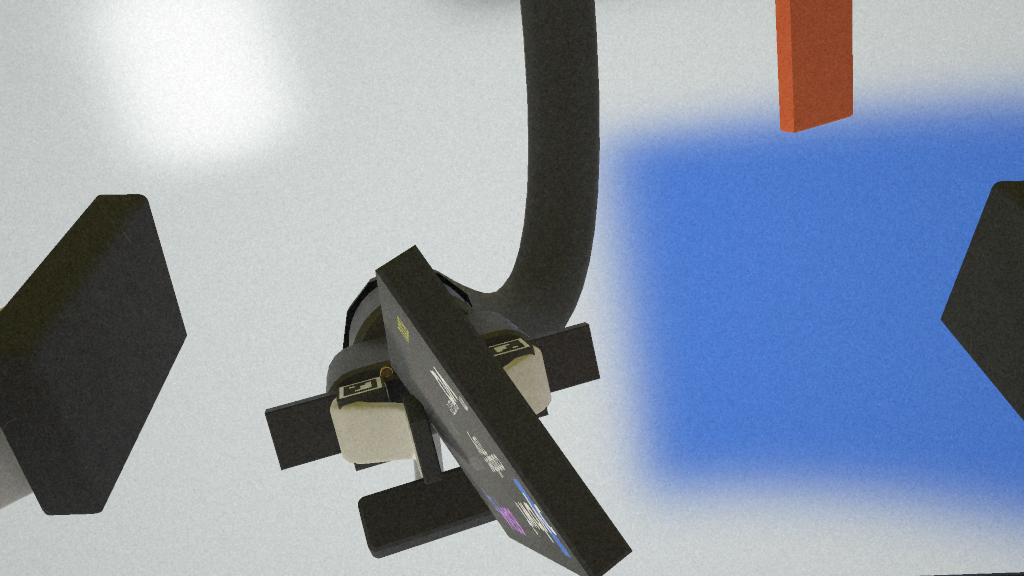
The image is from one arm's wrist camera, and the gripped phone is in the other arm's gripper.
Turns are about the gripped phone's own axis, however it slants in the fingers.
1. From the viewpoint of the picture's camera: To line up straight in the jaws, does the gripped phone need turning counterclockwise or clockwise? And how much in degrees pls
clockwise, 19°

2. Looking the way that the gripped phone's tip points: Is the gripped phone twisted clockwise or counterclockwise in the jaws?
clockwise

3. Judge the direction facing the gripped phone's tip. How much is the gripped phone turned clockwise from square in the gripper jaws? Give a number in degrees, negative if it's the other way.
-19
